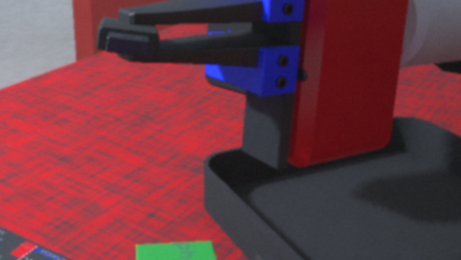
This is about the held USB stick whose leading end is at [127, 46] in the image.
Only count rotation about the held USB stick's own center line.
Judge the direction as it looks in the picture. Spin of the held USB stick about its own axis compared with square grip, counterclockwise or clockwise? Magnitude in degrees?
5 degrees clockwise
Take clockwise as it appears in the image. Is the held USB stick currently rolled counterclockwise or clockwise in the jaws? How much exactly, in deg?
5 degrees clockwise
